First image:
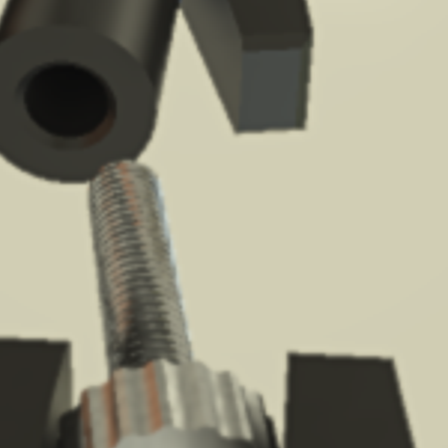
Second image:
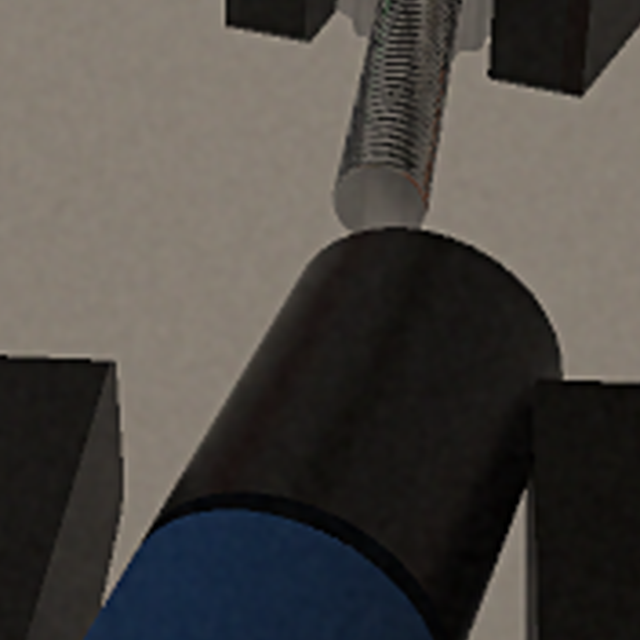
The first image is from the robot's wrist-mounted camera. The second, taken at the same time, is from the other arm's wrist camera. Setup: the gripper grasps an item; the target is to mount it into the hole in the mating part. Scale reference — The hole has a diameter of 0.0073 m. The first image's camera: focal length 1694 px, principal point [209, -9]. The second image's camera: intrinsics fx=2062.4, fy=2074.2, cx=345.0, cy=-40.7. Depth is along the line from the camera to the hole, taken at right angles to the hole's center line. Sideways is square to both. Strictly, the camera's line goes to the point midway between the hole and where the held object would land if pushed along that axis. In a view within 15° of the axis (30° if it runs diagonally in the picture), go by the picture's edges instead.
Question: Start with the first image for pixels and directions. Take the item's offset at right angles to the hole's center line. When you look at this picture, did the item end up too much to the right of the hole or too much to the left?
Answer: right

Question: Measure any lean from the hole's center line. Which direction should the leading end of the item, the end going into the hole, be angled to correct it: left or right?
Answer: right

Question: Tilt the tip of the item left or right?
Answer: Right
